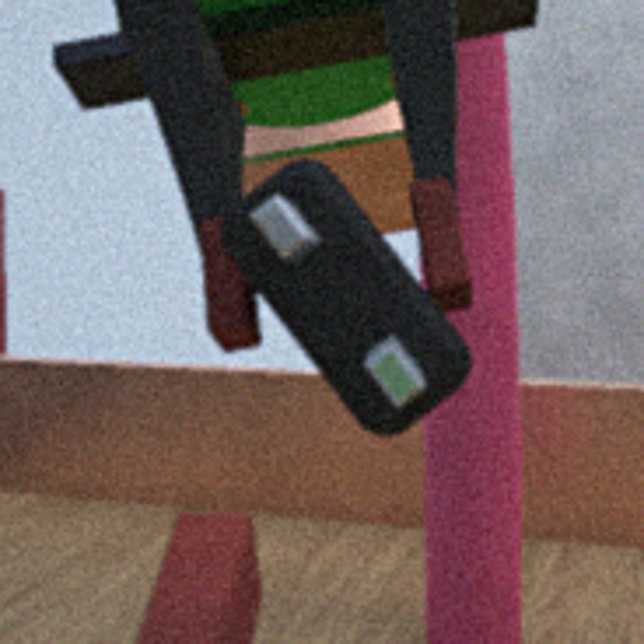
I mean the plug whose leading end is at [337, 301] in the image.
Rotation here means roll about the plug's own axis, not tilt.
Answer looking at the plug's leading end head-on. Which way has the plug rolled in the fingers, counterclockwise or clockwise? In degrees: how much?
counterclockwise, 27°

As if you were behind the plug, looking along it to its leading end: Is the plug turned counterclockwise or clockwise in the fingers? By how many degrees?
clockwise, 27°
